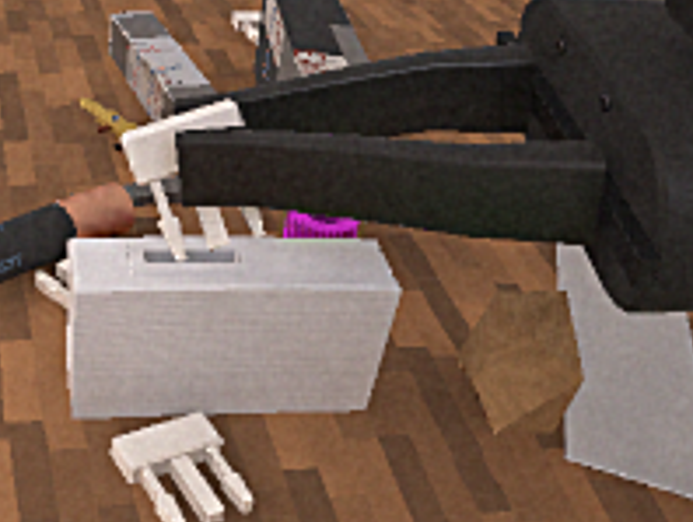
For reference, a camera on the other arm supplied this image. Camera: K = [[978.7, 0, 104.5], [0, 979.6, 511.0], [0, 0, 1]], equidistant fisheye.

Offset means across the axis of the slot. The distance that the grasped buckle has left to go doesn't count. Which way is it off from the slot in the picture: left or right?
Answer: Right

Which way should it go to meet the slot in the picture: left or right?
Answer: Left

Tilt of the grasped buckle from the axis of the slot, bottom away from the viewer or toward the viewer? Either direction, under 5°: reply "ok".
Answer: toward

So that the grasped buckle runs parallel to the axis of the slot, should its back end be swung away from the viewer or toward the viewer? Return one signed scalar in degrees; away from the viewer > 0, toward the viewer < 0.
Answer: -14

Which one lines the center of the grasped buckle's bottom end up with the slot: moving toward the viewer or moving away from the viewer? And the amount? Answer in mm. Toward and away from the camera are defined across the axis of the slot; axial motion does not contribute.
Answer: 14 mm away

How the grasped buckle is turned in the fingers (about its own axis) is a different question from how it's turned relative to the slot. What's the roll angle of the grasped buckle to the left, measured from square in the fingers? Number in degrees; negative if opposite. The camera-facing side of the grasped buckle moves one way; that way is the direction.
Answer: -11

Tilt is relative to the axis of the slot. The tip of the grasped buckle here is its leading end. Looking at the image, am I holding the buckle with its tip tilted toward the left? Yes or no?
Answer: No

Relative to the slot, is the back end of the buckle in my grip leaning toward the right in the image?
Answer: No

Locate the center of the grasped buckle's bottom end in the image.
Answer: [219, 245]

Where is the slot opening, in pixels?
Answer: [192, 256]

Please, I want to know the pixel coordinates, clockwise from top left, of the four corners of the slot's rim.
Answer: [142, 250], [238, 249], [242, 262], [145, 263]

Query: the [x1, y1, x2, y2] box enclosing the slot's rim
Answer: [142, 249, 242, 263]

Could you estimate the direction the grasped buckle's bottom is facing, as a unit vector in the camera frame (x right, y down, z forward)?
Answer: [0.33, 0.80, 0.51]

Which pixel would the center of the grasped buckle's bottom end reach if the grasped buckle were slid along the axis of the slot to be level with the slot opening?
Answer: [213, 286]
